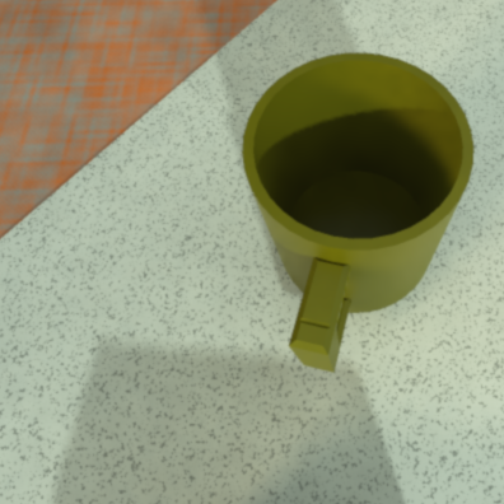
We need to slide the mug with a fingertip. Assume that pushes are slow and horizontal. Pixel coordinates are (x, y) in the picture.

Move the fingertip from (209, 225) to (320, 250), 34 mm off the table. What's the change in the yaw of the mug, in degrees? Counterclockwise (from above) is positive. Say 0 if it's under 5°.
15
